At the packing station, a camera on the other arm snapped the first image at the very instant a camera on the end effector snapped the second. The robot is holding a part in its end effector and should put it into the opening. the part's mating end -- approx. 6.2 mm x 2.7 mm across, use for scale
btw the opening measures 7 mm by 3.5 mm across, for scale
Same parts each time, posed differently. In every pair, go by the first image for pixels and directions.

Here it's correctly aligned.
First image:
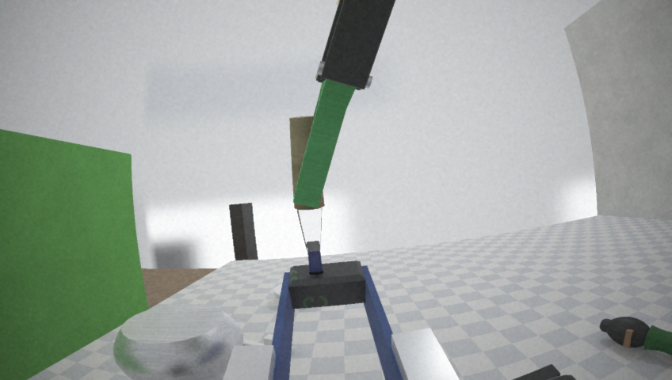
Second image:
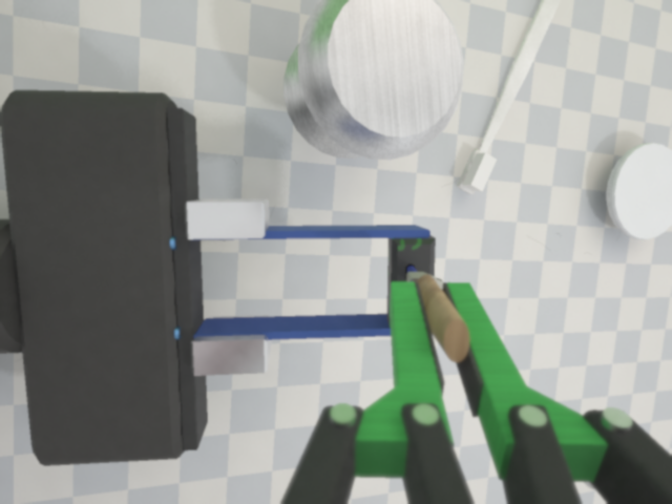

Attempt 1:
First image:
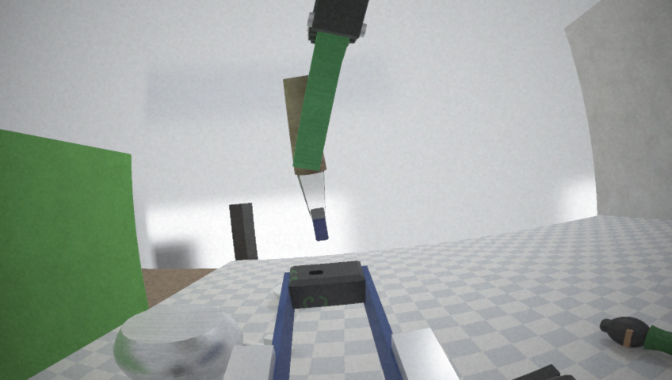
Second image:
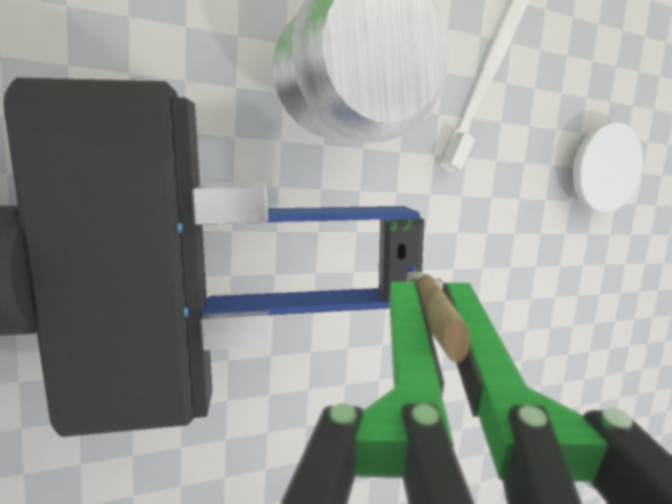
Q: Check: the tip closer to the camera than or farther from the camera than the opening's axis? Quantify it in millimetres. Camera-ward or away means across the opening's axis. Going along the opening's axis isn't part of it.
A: 0 mm
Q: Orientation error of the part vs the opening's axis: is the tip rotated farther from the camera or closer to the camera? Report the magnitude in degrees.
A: 4° farther
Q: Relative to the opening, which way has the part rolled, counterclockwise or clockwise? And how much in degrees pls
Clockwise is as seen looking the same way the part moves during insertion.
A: 0°
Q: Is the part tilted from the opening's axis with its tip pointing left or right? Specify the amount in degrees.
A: 4° right
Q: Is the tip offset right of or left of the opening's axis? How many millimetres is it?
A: 4 mm right
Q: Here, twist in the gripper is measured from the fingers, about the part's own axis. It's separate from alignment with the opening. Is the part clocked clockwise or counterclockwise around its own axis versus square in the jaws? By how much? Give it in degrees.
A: 0°
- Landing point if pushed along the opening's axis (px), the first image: (325, 271)
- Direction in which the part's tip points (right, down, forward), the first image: [0.13, 0.91, 0.39]
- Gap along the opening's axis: 18 mm

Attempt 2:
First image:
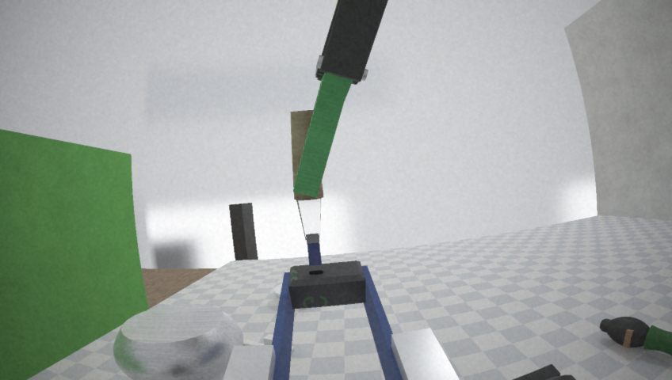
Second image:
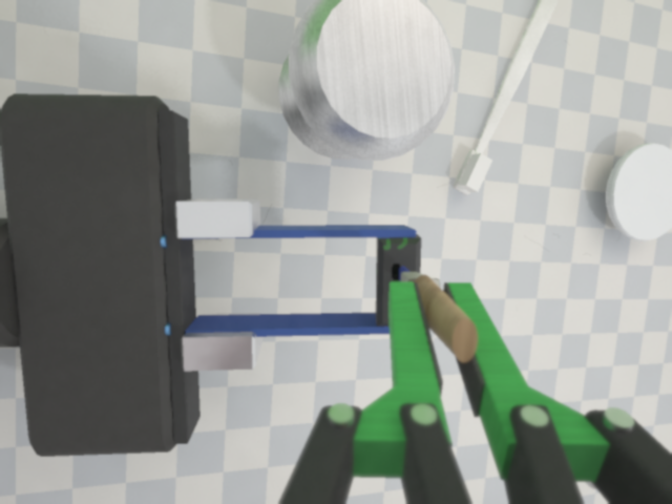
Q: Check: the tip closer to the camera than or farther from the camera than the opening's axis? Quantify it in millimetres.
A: 2 mm farther
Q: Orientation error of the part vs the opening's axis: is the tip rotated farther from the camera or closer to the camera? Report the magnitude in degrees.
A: 5° closer
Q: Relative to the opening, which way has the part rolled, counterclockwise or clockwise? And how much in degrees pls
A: 0°
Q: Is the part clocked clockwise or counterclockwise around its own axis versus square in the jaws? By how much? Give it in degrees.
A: 0°
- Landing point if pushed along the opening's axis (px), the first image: (316, 269)
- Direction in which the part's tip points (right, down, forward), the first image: [0.07, 0.97, 0.23]
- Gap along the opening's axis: 3 mm

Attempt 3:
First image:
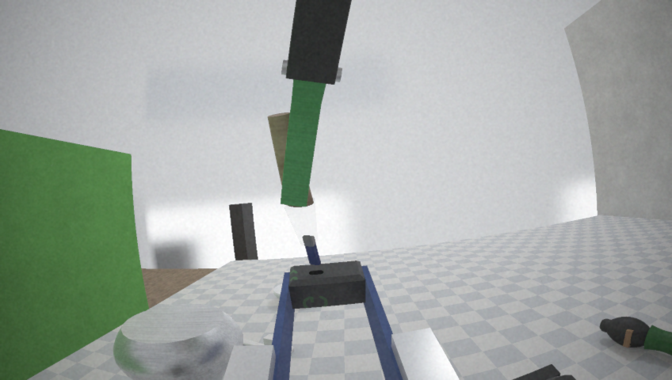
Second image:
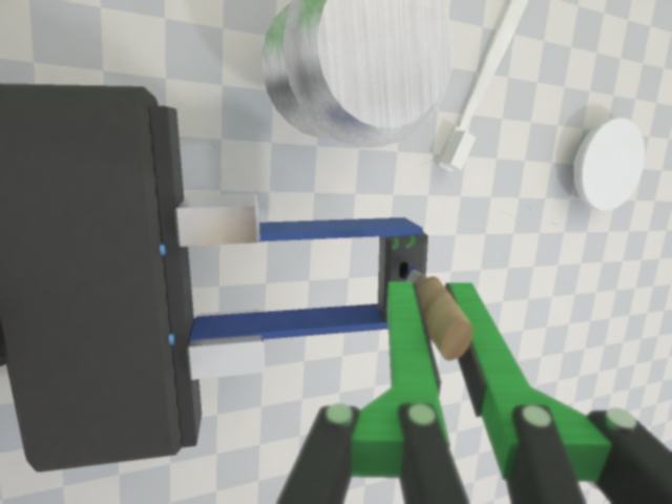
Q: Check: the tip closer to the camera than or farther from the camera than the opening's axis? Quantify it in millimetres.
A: 2 mm farther
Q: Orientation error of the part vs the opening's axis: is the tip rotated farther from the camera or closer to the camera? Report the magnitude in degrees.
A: 5° farther
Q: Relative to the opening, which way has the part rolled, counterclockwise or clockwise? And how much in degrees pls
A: 27° clockwise
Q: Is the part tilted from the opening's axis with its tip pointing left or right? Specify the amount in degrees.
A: 7° right
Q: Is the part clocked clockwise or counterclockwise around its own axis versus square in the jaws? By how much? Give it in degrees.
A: 27° clockwise
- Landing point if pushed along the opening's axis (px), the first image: (316, 270)
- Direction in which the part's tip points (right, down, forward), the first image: [0.17, 0.89, 0.42]
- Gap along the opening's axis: 4 mm

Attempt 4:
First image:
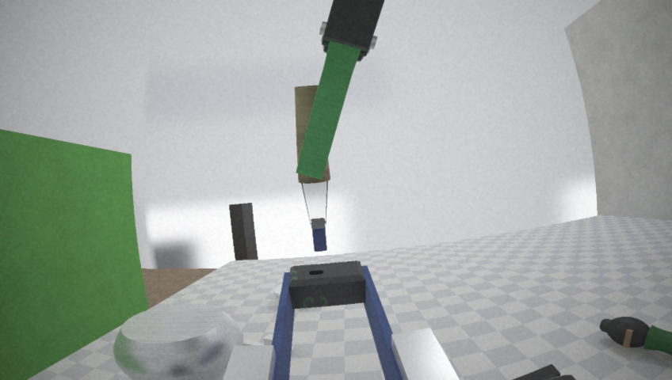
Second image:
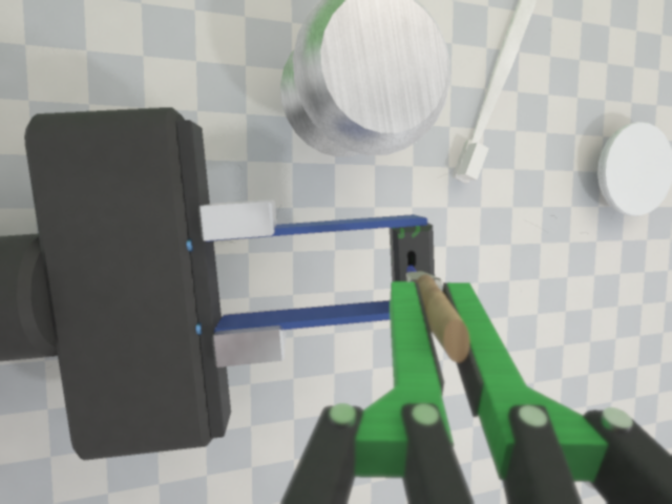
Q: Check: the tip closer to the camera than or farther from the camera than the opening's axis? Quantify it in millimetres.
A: 2 mm closer
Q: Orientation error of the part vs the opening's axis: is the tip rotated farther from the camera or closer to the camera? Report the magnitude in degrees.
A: 0°
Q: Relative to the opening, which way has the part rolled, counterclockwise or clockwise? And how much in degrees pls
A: 1° counterclockwise
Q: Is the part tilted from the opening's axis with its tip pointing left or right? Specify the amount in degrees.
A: 0°
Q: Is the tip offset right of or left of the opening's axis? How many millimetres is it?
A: 3 mm right
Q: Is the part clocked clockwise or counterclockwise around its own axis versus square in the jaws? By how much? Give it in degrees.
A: 5° counterclockwise
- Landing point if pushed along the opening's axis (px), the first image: (322, 274)
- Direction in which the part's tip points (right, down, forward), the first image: [0.06, 0.94, 0.32]
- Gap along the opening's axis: 13 mm

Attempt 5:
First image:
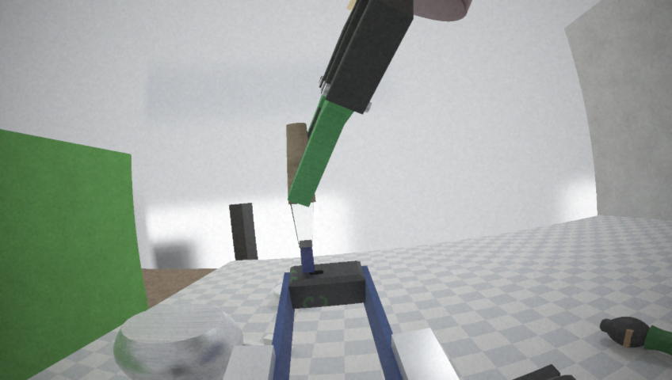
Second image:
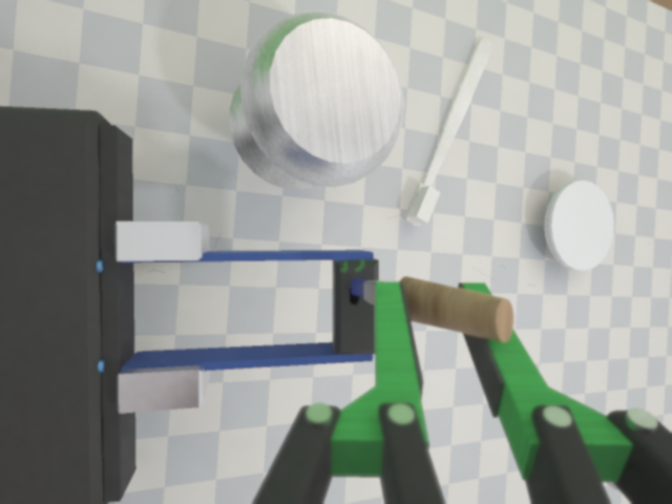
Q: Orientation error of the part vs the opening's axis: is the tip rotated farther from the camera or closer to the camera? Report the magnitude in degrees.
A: 22° closer
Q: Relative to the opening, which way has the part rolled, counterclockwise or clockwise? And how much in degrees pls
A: 0°
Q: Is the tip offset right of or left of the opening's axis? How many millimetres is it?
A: 4 mm left
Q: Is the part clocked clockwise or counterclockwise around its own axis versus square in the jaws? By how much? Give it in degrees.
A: 0°
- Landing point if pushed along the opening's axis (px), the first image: (308, 273)
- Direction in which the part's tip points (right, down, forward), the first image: [0.09, 0.99, -0.06]
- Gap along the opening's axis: 1 mm
